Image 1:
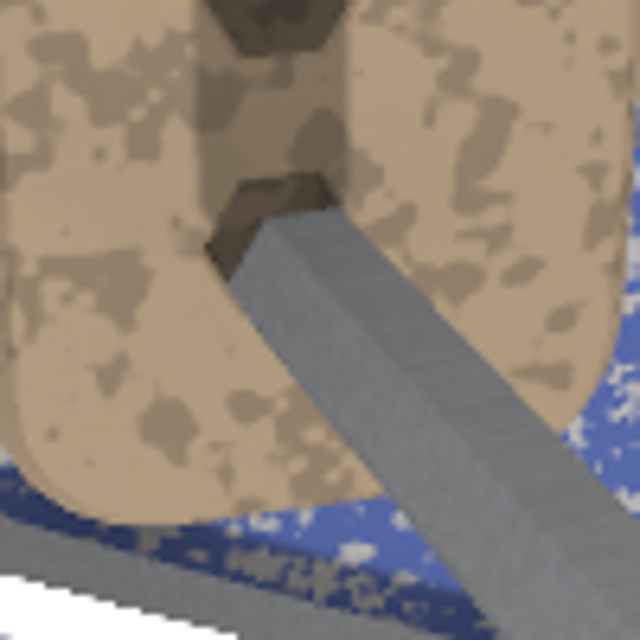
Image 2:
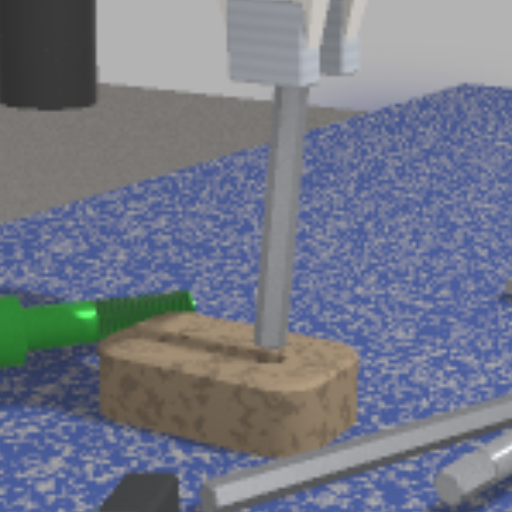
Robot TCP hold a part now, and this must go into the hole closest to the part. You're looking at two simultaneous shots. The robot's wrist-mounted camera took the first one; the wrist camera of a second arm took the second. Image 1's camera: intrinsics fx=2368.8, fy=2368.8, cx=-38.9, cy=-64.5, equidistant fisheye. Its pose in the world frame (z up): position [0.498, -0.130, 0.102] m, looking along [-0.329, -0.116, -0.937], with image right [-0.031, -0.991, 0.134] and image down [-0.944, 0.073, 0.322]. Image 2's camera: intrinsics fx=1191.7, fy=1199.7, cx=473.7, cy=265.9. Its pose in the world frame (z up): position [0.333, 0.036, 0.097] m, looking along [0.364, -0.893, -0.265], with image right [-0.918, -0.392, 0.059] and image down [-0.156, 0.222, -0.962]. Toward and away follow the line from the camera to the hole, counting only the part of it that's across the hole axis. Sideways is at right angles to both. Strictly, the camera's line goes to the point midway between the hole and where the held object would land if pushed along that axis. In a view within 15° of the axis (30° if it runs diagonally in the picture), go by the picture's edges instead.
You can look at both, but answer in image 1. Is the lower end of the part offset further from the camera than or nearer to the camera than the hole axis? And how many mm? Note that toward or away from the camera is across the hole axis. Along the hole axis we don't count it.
0.0 mm

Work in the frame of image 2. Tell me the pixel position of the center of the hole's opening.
x=269, y=357

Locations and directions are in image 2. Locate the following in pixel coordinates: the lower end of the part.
x=269, y=345

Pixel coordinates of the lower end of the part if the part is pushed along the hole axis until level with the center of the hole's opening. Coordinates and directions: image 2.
x=269, y=357

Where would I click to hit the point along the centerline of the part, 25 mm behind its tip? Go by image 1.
x=579, y=591

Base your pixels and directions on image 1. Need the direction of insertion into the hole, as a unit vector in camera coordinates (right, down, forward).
[-0.13, -0.32, 0.94]

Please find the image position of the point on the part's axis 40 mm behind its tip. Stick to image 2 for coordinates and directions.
x=287, y=141

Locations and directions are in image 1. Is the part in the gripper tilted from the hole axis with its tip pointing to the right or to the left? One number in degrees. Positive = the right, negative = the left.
-6

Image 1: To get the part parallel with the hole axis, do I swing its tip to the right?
yes

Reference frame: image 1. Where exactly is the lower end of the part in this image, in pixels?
x=297, y=269

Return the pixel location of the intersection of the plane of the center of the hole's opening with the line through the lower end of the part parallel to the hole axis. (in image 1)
x=281, y=243

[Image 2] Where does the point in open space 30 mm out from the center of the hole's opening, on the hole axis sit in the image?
x=271, y=208

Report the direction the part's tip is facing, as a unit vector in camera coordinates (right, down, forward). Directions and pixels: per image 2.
[-0.11, 0.98, 0.15]

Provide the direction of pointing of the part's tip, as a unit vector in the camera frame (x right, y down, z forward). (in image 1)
[-0.26, -0.31, 0.91]

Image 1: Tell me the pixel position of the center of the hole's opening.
x=282, y=243

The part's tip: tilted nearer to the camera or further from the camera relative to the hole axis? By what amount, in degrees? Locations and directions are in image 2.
nearer, 6°

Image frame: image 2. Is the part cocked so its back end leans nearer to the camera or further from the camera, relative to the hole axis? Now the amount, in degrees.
further, 6°
